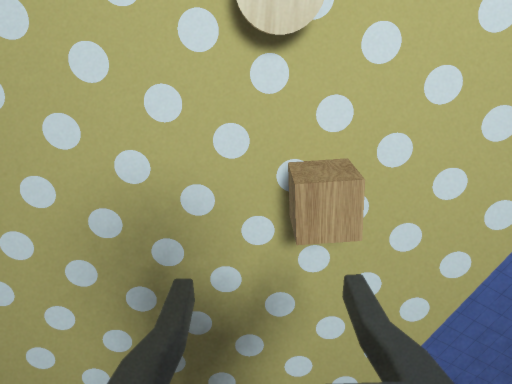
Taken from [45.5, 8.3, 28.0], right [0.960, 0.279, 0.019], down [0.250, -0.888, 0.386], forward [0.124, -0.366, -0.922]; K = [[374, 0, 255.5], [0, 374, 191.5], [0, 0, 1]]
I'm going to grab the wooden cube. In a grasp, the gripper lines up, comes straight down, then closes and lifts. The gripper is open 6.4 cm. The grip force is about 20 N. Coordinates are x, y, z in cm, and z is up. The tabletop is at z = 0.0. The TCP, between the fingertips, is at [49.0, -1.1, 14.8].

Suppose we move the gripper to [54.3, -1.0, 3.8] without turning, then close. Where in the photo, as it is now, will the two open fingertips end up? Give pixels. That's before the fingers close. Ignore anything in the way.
[286, 208] and [375, 206]

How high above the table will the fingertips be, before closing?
3.8 cm

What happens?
It's held firmly, and lifts cleanly.
